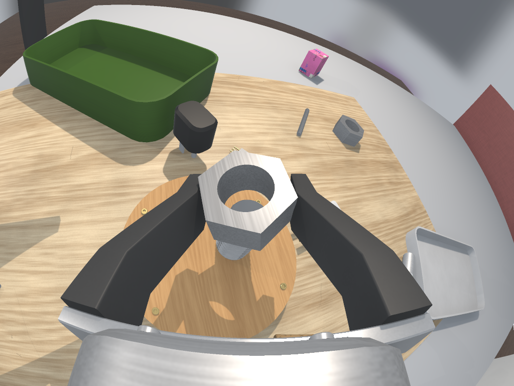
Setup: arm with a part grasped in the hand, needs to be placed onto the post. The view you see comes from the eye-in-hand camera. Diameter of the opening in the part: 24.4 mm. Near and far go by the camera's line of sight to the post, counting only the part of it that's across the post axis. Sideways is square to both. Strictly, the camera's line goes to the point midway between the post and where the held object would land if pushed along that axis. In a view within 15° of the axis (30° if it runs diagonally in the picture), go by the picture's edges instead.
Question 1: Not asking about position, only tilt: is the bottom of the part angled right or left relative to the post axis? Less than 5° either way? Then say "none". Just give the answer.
Right

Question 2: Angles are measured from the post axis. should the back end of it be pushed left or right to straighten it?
right

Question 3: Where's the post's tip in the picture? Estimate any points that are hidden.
(250, 218)

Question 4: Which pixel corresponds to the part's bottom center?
(247, 210)

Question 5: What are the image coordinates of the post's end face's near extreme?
(240, 233)

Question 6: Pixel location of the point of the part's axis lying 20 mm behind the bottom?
(245, 187)

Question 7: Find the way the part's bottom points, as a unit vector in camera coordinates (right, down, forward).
[0.00, 0.55, 0.83]

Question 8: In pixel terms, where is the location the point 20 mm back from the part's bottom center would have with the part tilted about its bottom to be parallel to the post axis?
(260, 188)

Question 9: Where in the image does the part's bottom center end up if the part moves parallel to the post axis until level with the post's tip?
(243, 216)

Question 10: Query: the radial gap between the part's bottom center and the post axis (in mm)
3.9 mm
